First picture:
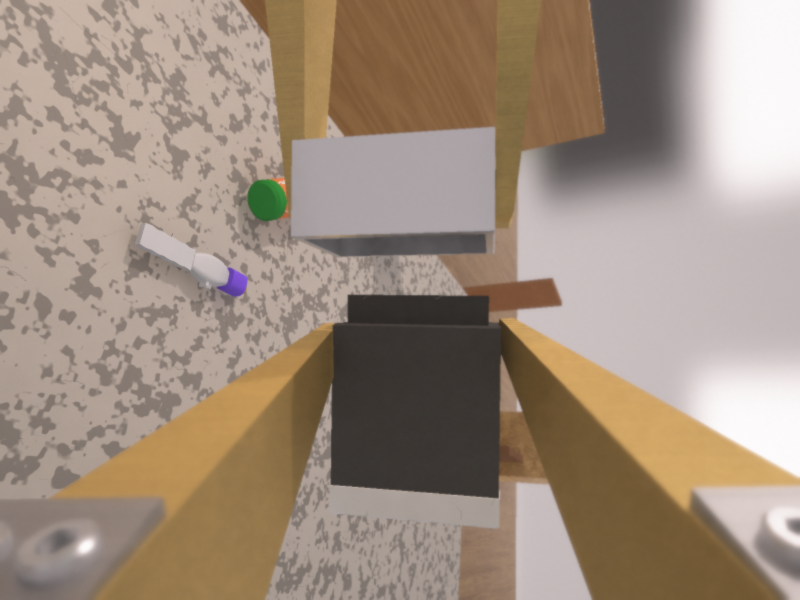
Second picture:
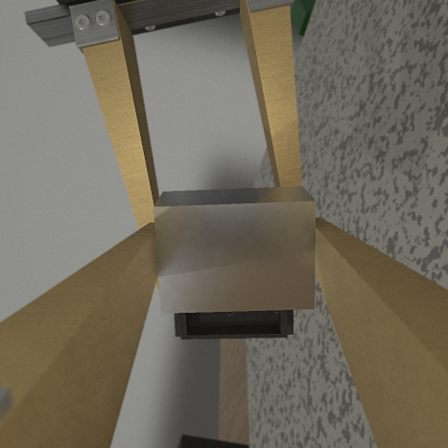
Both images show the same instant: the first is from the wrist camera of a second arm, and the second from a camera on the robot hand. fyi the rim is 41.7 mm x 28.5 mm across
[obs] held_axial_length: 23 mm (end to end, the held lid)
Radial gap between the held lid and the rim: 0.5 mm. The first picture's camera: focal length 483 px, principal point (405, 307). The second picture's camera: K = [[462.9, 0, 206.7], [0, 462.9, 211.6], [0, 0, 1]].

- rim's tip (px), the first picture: (423, 296)
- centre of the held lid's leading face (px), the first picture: (402, 246)
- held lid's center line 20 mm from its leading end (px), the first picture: (402, 170)
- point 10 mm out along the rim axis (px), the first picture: (423, 264)
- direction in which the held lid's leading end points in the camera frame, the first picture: [0.00, 1.00, -0.03]
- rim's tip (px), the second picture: (232, 304)
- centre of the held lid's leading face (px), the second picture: (233, 236)
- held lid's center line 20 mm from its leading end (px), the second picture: (235, 255)
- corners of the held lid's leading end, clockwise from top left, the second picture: (163, 191), (302, 185), (302, 280), (169, 284)
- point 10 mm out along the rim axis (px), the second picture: (232, 315)
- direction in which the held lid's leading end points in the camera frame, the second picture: [0.03, -0.24, 0.97]
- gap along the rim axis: 12.1 mm
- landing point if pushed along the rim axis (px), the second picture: (233, 228)
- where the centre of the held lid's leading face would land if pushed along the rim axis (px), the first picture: (402, 293)

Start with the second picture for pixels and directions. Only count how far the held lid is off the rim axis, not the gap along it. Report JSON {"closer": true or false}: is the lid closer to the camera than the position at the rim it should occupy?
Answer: {"closer": true}

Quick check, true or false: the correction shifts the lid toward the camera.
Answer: False

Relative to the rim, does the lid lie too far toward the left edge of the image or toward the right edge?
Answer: It lies too far toward the right edge.

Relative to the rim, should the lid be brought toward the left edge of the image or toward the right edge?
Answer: It should be brought toward the left edge.

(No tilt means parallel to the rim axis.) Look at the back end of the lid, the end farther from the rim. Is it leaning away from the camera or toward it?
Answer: Away

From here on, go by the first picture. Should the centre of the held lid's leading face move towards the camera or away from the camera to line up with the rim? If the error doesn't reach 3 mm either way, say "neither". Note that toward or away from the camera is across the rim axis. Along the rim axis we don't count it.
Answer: away

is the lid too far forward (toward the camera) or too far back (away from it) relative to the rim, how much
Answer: too far forward, 29.6 mm
